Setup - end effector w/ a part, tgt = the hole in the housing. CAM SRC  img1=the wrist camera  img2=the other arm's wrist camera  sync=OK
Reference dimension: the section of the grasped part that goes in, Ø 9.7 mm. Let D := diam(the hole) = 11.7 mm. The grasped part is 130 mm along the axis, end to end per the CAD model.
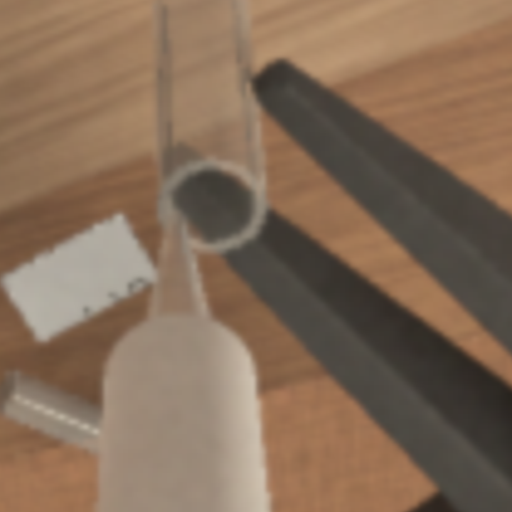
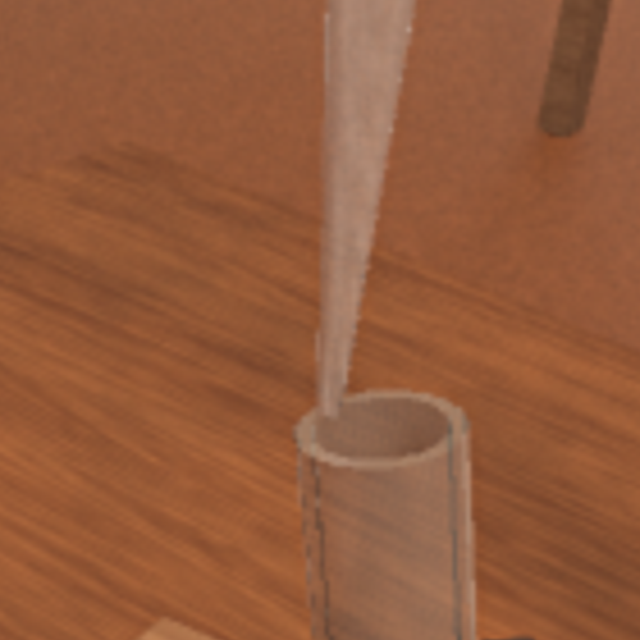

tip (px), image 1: [175, 216]
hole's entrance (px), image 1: [212, 206]
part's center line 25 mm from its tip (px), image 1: [177, 287]
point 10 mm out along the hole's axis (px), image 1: [214, 249]
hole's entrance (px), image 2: [380, 427]
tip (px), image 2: [328, 414]
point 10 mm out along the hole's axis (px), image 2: [373, 316]
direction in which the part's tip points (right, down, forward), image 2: [-0.10, 0.95, 0.29]
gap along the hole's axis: 0.4 mm
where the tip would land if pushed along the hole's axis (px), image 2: [328, 418]
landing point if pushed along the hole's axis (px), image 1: [175, 215]

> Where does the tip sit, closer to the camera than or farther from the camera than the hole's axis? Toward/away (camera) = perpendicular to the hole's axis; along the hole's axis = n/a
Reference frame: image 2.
farther

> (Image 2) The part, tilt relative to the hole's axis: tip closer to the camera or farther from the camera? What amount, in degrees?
10° closer

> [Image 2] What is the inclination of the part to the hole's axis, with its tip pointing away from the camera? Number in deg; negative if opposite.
-10

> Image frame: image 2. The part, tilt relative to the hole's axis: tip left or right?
left

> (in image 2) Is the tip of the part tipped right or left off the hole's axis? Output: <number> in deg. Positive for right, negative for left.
-10

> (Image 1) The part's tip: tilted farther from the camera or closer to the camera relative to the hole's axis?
farther

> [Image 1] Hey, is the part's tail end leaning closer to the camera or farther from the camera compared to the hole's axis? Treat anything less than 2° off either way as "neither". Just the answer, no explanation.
closer
